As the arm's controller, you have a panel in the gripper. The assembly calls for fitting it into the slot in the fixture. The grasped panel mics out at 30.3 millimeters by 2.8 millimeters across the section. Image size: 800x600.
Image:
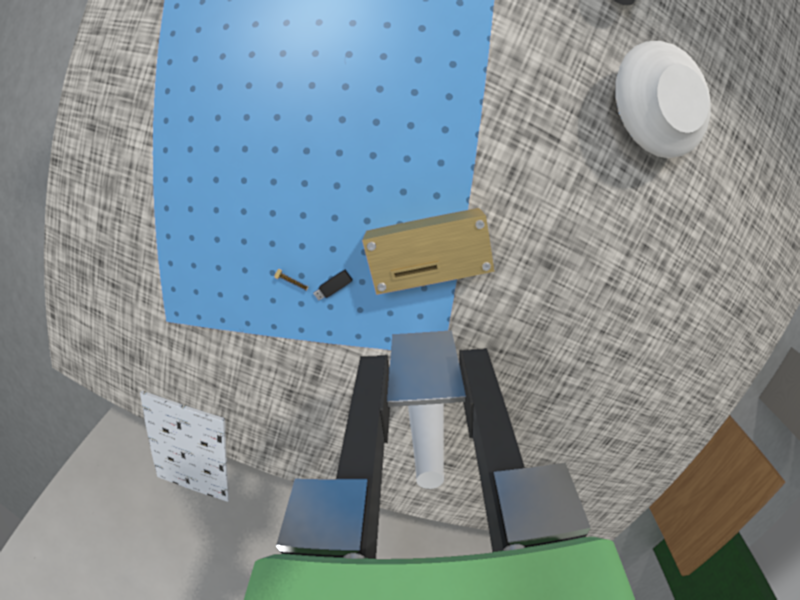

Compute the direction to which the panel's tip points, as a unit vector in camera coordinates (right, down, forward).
[0.02, -0.40, 0.92]

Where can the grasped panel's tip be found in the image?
[422, 334]

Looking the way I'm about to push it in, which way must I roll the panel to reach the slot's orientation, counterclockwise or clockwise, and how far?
Counterclockwise, 8°.

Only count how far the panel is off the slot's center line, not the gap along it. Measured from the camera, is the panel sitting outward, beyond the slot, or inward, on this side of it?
Outward

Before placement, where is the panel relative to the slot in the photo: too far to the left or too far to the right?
It's too far to the right.

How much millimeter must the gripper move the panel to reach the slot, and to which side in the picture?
1.2 mm to the left

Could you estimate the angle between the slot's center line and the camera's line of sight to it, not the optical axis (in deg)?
19°

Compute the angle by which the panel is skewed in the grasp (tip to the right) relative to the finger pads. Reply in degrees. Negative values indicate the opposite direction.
0

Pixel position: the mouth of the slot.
[415, 271]

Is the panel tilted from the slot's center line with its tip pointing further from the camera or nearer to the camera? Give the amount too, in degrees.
0°

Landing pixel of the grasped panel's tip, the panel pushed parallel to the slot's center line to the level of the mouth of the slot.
[417, 275]

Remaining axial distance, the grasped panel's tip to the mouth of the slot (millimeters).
87.5 mm

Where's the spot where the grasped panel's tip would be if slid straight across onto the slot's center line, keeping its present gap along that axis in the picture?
[419, 328]
